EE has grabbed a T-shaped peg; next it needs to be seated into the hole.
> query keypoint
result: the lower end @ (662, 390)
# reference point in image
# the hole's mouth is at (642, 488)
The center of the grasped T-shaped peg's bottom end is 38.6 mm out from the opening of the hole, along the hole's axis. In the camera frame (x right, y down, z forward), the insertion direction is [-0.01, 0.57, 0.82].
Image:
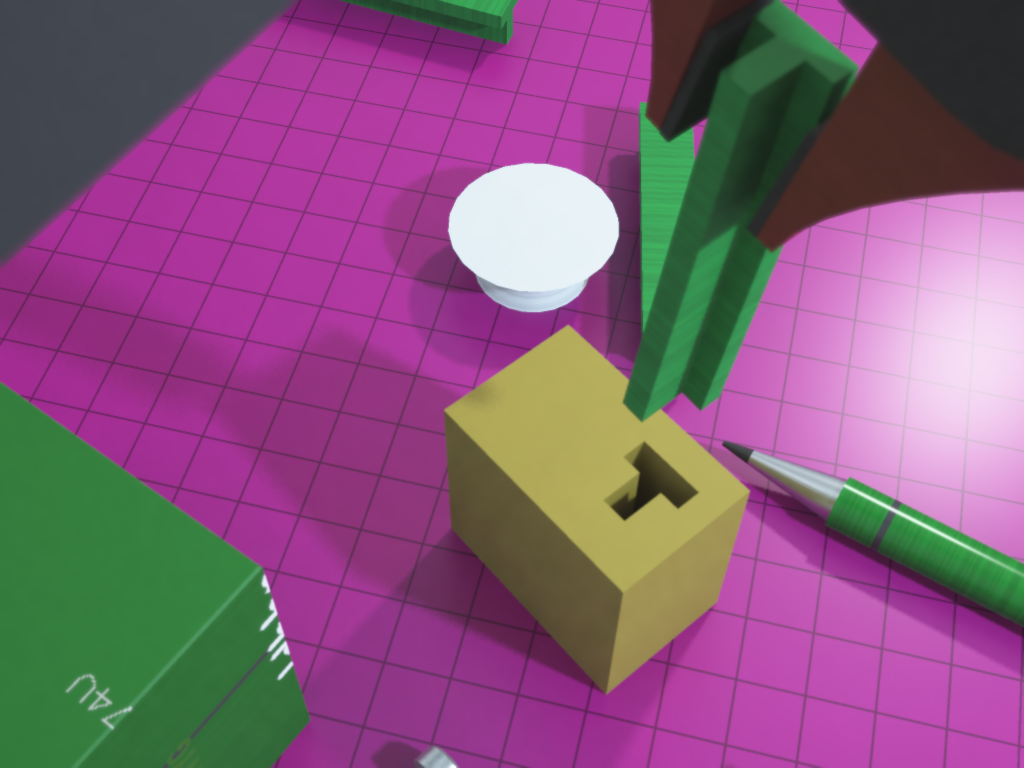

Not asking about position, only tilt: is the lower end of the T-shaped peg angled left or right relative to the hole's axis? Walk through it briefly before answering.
Lower end at (662, 390)
50 mm back along its center line: (711, 248)
If it were straight, that would be at (690, 227)
The difference has a component of 24.1 px right
At about 5.82 px/mm, that's 24.1 / 5.82 = 4.1 mm
Its top leans asin(4.1 / 50) = 5° that way, so its lower end points left
=> Left
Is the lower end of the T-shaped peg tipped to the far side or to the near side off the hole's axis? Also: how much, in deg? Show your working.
Lower end at (662, 390)
50 mm back along its center line: (711, 248)
If it were straight, that would be at (690, 227)
The difference has a component of 15.7 px to the near side
At about 4.35 px/mm, that's 15.7 / 4.35 = 3.6 mm
Its top leans asin(3.6 / 50) = 4° that way, so its lower end points to the far side
=> Far side, 4 deg
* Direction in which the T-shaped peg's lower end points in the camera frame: [-0.07, 0.50, 0.86]
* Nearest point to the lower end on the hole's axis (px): (659, 392)
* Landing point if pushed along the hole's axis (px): (645, 486)
